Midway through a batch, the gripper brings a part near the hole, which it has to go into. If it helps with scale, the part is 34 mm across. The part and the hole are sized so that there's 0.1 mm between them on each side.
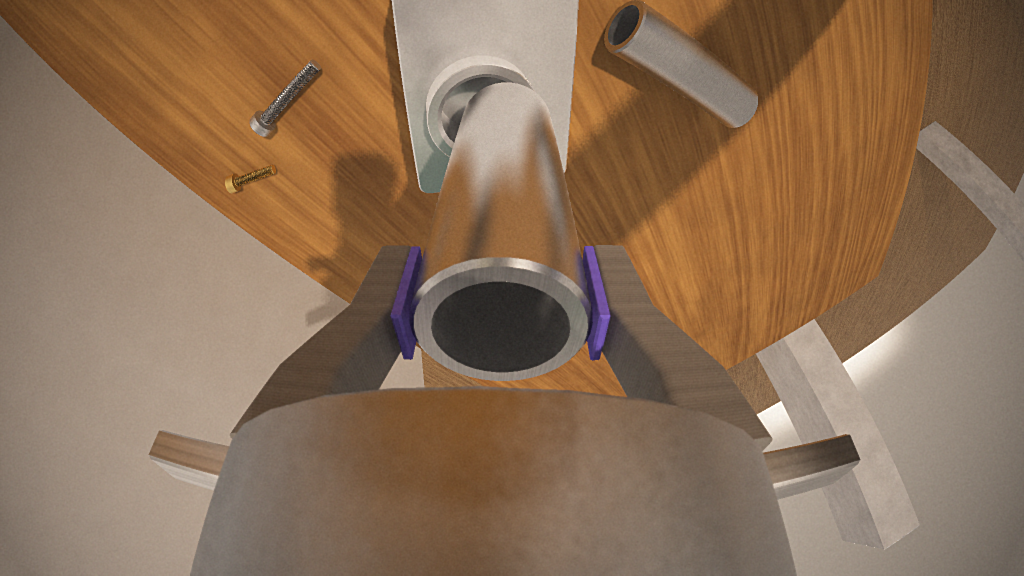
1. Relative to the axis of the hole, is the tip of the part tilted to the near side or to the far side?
Far side
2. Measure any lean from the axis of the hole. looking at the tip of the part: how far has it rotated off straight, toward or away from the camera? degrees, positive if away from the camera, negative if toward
+8°
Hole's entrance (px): [484, 117]
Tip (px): [506, 124]
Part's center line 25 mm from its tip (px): [505, 151]
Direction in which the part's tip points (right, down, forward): [0.00, -0.69, 0.72]
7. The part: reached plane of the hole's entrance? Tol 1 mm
No
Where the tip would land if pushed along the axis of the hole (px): [501, 113]
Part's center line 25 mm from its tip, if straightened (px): [520, 155]
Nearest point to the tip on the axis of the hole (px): [488, 129]
